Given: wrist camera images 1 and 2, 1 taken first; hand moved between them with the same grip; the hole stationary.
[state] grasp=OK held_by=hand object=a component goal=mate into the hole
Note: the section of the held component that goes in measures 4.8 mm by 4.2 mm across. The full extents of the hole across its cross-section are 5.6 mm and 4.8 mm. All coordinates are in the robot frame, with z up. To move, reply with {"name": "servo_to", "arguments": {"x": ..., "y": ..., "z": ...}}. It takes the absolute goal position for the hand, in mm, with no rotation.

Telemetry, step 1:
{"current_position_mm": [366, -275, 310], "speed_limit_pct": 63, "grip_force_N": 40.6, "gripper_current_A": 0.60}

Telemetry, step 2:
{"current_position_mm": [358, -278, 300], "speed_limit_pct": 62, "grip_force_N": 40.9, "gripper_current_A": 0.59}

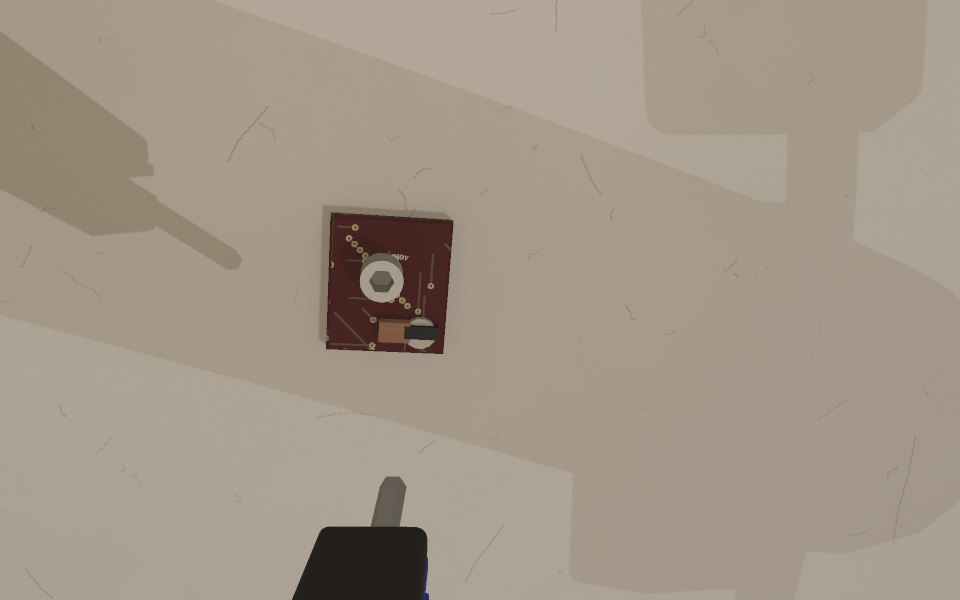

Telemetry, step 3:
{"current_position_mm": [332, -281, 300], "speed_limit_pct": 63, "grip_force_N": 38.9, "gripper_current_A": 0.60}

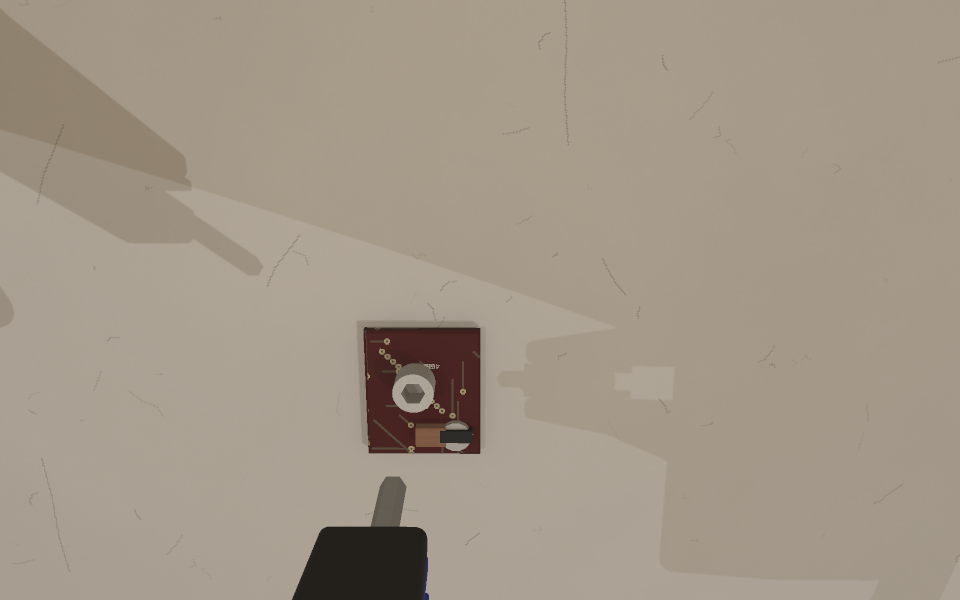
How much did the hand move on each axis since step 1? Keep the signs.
[-34, -6, -10]

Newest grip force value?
38.9 N
